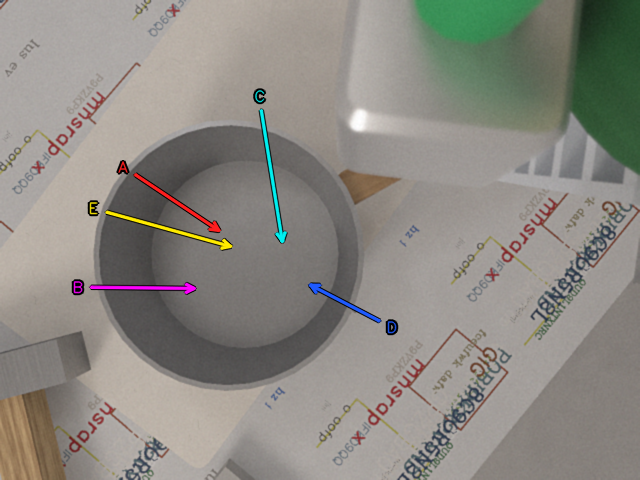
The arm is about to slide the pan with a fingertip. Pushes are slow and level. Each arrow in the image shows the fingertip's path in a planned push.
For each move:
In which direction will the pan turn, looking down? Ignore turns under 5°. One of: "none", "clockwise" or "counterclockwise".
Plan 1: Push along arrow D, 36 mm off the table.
none
